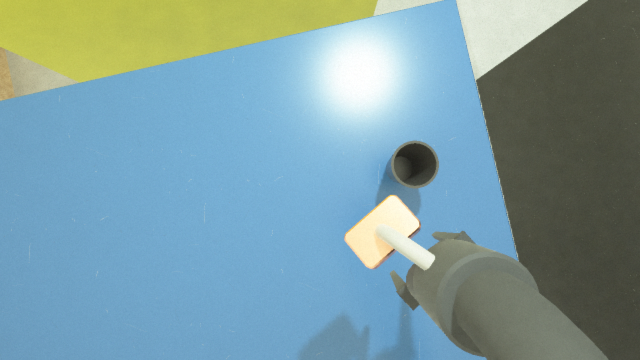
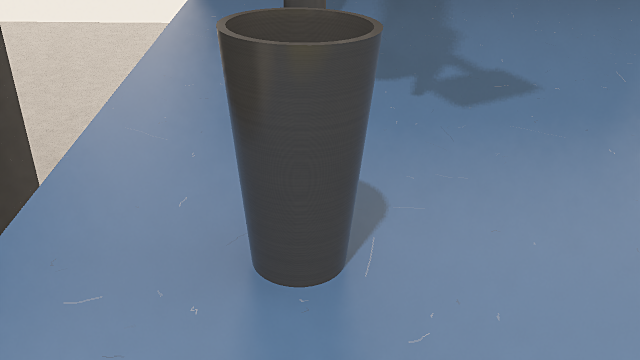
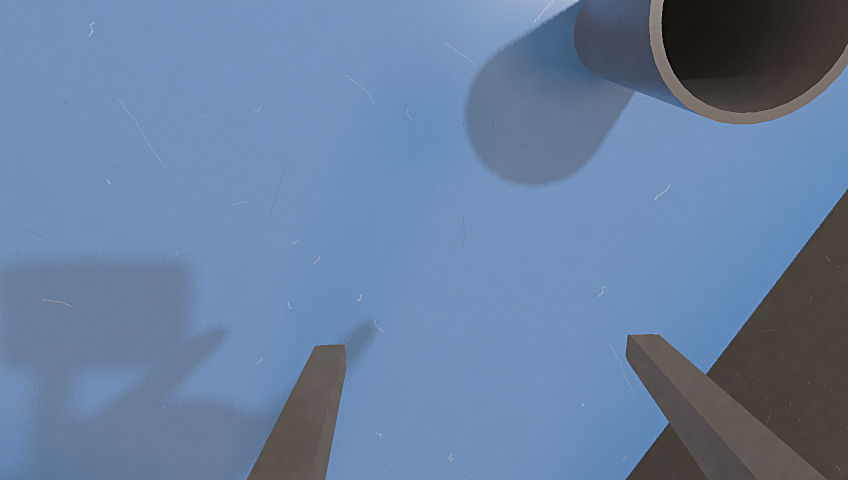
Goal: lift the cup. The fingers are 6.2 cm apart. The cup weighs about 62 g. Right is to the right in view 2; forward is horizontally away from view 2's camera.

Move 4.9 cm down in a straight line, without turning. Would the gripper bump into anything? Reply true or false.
false
